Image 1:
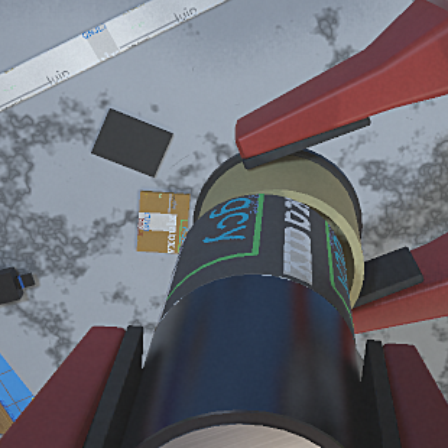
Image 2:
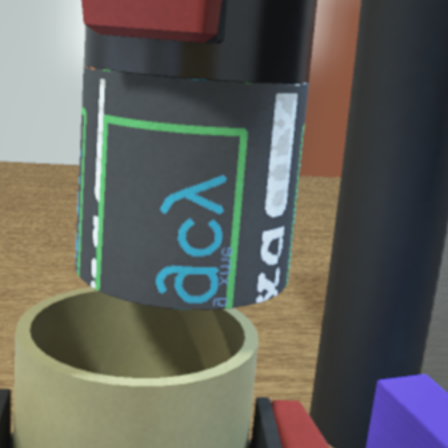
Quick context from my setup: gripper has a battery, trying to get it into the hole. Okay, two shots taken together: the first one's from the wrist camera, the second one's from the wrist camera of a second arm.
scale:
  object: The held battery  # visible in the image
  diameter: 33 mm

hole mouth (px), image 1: (275, 271)
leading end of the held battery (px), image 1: (261, 270)
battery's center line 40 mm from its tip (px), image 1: (250, 408)
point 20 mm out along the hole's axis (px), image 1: (273, 325)
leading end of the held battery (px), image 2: (182, 270)
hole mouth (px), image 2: (139, 326)
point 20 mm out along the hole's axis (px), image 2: (146, 203)
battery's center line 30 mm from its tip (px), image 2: (196, 76)
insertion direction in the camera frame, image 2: [-0.08, 0.98, 0.20]
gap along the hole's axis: 9 mm
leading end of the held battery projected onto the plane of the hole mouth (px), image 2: (178, 327)
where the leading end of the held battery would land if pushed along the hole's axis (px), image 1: (263, 247)

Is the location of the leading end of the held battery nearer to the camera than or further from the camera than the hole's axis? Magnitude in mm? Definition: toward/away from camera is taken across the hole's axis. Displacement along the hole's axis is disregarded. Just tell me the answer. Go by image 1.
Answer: nearer, 5 mm

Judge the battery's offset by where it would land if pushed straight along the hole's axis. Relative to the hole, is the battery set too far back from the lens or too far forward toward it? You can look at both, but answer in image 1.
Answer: Too far forward toward the lens, 5 mm.

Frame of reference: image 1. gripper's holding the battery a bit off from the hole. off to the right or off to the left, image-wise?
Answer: to the left
